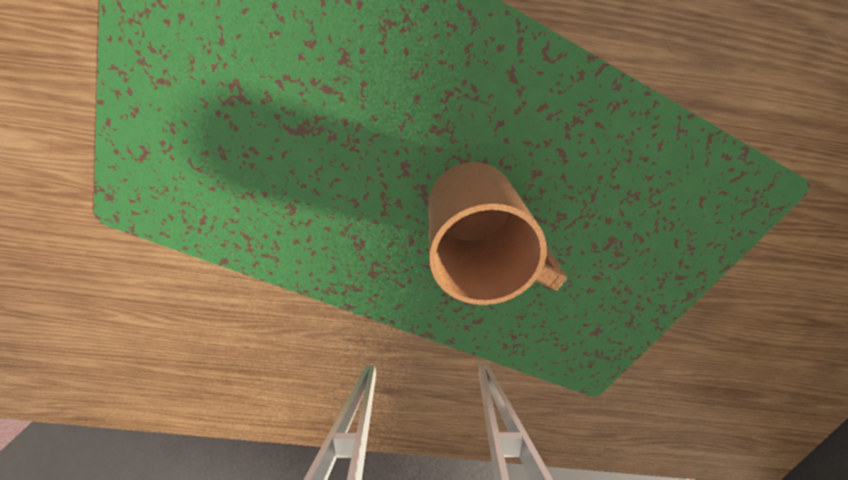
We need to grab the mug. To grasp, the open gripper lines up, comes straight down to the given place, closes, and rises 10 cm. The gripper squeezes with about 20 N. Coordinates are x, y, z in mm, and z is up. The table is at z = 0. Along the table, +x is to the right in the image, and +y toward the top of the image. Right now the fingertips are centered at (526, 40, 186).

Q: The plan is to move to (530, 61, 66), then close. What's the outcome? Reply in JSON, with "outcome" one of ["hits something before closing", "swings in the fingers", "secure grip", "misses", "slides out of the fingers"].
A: {"outcome": "hits something before closing"}
